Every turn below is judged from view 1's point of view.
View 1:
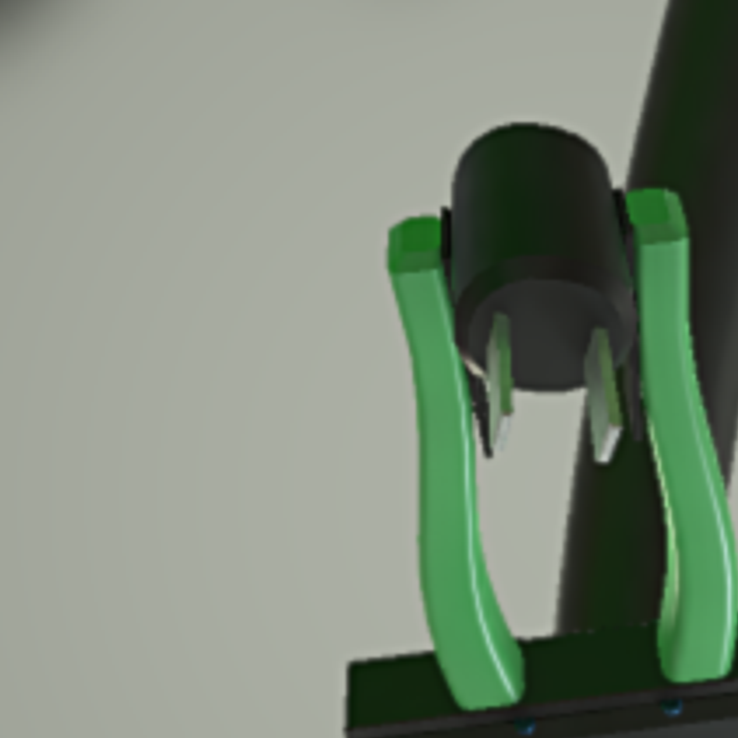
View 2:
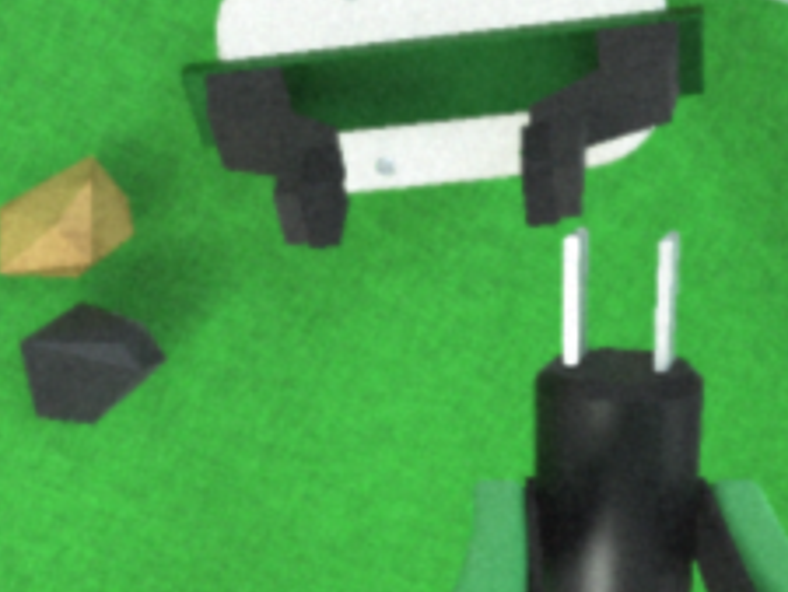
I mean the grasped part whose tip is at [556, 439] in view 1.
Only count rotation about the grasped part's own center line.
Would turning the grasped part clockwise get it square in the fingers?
No
